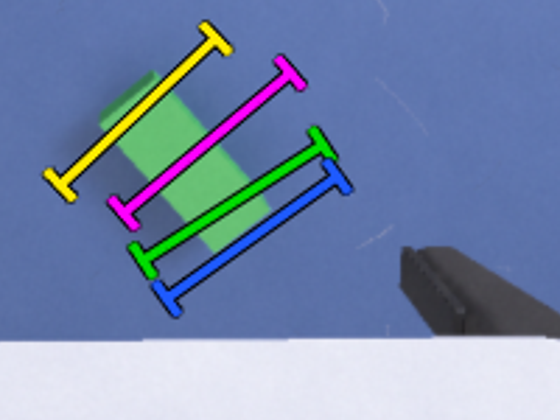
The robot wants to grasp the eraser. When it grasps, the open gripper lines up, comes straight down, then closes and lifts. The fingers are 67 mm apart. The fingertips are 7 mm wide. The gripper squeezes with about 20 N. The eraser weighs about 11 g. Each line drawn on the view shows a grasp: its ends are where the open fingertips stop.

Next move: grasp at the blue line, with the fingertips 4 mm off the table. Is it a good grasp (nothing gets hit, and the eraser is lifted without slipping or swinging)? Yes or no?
No
